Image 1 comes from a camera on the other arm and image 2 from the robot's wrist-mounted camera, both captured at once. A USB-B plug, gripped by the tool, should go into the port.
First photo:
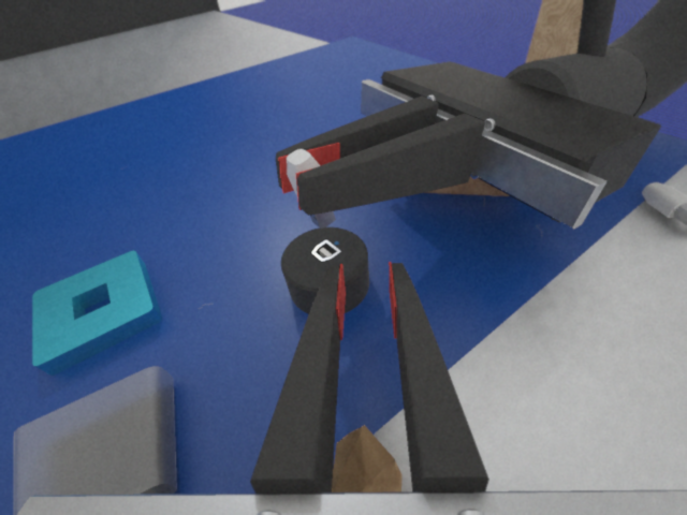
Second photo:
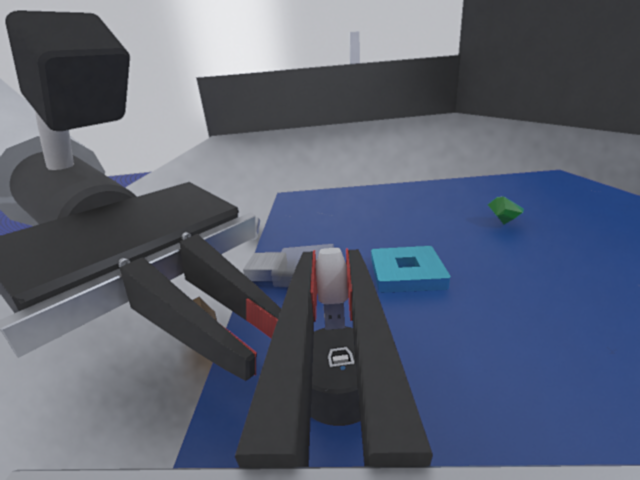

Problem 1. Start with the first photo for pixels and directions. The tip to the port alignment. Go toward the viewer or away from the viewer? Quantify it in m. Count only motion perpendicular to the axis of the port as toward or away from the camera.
Away, 0.001 m

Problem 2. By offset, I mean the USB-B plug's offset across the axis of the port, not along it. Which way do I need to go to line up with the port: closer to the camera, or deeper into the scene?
Deeper into the scene.

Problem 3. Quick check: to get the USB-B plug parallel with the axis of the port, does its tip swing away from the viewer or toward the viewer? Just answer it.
Toward

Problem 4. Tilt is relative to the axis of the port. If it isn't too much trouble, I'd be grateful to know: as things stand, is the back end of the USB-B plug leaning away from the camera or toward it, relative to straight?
Toward

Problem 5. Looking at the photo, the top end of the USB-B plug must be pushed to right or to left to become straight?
right

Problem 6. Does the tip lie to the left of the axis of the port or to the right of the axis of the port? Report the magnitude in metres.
Right, 0.002 m

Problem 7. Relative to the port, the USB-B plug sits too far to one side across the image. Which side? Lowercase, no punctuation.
right

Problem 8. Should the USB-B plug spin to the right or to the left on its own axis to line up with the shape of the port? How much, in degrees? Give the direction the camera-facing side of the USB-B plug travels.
Right, 3 deg
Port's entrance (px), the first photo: (325, 251)
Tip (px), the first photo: (323, 220)
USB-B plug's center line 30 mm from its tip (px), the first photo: (300, 161)
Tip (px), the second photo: (334, 324)
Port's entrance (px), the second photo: (340, 356)
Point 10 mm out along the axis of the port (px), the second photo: (339, 338)
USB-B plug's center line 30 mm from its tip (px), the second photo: (330, 255)
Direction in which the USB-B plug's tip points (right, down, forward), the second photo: [0.07, 0.96, 0.27]
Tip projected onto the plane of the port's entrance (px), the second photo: (337, 358)
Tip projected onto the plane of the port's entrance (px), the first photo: (329, 251)
